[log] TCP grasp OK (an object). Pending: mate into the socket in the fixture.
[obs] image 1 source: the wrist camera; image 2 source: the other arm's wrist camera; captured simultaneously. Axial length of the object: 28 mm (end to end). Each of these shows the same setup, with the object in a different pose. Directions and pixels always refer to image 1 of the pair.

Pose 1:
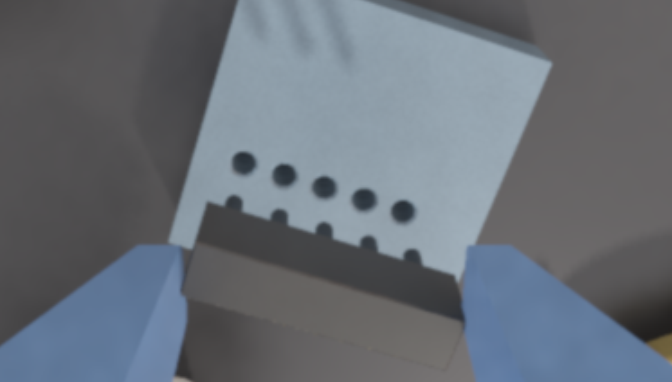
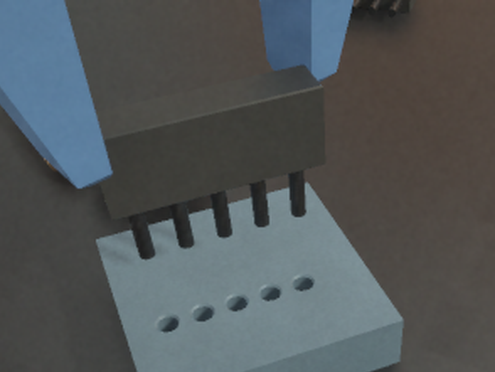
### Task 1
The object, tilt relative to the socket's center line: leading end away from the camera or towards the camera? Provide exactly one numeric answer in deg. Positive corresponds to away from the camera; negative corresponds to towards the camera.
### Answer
0

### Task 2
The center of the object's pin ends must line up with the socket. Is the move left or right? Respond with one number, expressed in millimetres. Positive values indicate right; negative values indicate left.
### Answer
0.0

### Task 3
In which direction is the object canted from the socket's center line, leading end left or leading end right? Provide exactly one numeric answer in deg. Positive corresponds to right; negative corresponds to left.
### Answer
0

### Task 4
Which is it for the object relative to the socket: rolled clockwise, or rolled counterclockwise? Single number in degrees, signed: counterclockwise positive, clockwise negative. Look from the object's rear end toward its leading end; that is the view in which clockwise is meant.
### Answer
0
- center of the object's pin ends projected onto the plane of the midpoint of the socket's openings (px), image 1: x=324, y=188

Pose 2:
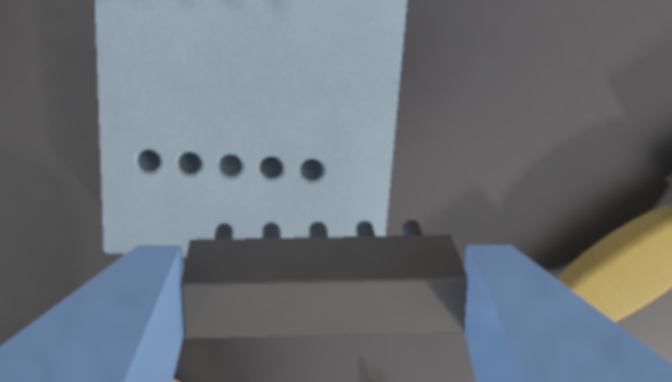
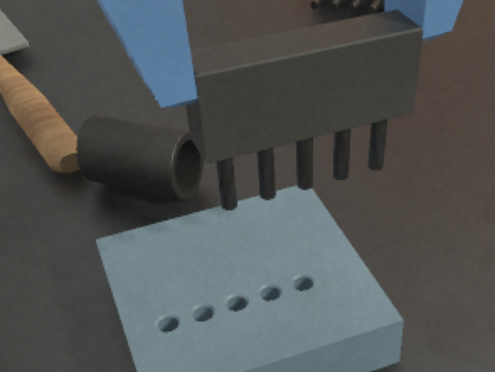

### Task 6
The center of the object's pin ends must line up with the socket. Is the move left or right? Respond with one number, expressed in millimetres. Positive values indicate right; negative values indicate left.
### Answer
-17.5

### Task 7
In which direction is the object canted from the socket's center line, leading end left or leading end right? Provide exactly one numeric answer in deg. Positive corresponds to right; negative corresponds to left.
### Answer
-3

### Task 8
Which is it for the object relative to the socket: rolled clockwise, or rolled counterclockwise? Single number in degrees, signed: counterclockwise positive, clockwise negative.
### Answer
+3
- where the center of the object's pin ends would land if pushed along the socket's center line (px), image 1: x=318, y=176

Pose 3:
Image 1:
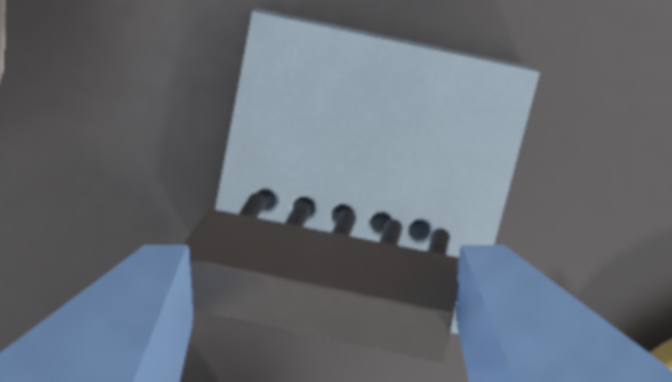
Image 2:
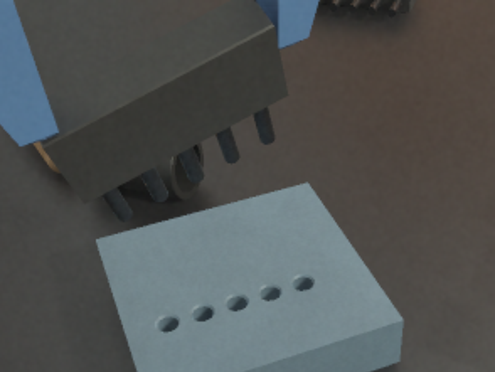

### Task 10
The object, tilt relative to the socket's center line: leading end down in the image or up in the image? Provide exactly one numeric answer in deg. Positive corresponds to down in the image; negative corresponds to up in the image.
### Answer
-14

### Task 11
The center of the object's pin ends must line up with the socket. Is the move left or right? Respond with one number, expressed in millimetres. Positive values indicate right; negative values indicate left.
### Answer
+0.6

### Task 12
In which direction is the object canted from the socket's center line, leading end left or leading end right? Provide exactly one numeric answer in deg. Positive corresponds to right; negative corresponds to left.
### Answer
+15

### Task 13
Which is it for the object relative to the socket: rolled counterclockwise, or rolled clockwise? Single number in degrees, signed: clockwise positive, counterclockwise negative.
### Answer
-5
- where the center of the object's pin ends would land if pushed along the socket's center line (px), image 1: x=339, y=179
